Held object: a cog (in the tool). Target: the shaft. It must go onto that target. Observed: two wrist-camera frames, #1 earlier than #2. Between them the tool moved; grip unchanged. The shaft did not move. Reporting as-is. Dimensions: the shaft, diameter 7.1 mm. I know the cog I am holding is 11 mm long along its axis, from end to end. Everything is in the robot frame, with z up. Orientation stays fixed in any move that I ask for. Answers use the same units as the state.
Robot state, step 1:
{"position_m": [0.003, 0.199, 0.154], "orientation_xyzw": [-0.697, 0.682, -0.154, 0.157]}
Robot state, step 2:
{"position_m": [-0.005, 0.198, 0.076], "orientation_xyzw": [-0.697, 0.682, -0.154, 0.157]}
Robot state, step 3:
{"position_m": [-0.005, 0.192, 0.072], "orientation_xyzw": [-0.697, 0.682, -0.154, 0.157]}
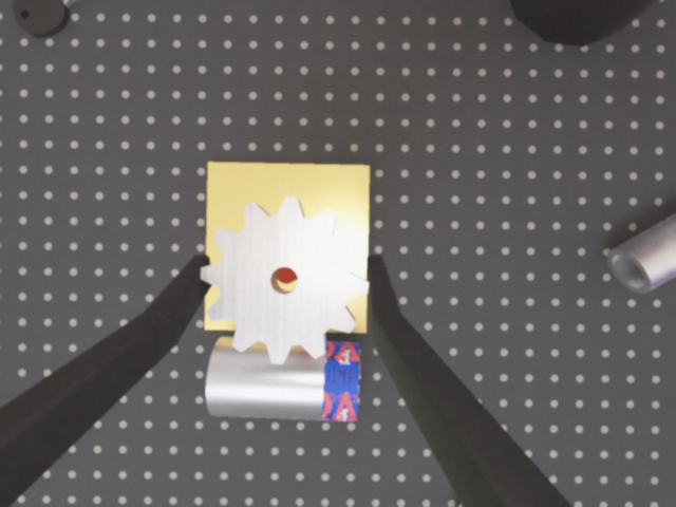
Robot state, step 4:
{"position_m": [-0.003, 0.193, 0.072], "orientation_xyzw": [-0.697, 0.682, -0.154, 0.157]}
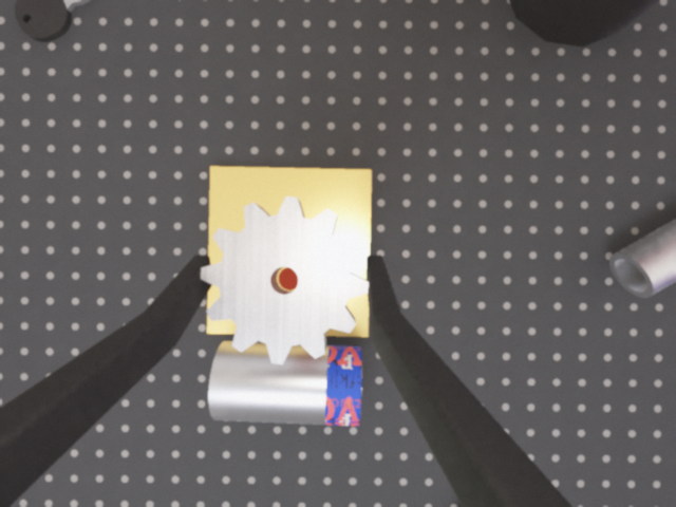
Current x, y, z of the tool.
[-0.003, 0.193, 0.072]
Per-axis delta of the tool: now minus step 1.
[-0.006, -0.006, -0.082]
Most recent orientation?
[-0.697, 0.682, -0.154, 0.157]
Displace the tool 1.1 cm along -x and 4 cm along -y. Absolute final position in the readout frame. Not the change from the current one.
[-0.014, 0.153, 0.072]
